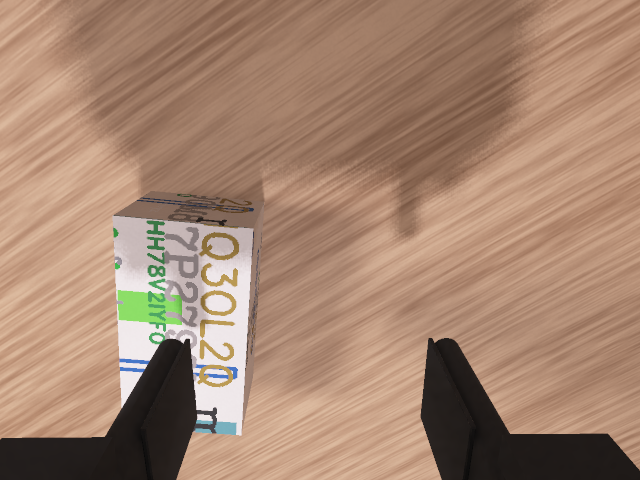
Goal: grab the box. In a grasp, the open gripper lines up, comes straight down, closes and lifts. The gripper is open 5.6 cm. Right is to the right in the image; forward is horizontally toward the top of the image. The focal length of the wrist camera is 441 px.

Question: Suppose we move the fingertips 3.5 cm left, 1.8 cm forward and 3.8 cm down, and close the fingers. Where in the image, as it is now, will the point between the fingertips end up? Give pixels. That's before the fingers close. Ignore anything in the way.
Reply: (197, 256)

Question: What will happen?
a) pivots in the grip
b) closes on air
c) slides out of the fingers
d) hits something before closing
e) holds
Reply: e

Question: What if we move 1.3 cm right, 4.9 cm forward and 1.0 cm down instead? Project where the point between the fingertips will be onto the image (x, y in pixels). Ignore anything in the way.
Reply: (364, 171)

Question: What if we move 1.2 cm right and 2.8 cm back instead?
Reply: (357, 468)

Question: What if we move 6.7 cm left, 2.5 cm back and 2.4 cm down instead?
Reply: (95, 402)

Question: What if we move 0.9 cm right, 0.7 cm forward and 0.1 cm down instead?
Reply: (347, 352)

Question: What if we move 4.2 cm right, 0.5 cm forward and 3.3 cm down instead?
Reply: (444, 298)

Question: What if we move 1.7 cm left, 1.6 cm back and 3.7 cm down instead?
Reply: (259, 352)
